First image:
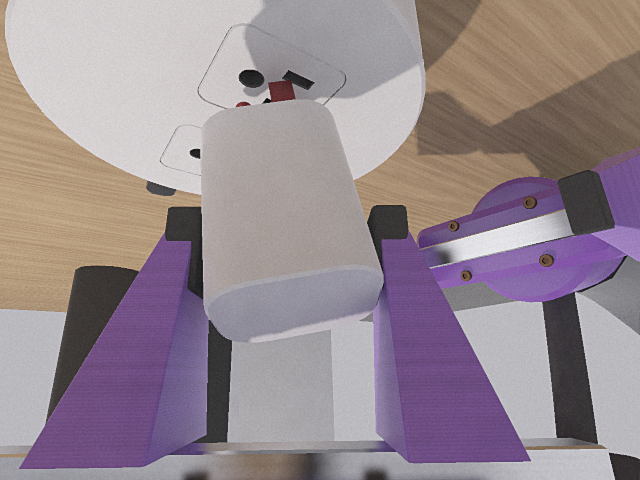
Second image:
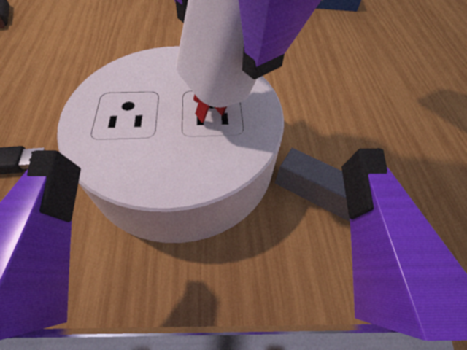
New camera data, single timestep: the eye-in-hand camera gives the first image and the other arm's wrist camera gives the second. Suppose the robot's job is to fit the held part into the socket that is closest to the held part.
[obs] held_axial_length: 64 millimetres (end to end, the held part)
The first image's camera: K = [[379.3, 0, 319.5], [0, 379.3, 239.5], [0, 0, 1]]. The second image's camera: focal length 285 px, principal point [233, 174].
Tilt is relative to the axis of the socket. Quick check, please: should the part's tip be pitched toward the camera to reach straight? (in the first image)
Yes
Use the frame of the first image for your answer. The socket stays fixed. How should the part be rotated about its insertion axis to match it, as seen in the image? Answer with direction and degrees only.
clockwise 34 degrees
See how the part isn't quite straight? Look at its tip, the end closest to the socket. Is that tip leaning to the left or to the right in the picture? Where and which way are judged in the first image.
Left
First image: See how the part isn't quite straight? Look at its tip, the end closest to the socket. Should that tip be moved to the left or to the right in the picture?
Right
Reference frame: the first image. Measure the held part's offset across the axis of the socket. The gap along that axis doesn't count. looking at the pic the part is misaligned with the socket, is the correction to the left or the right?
to the right
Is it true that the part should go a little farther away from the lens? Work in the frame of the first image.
No
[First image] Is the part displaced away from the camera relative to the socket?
Yes
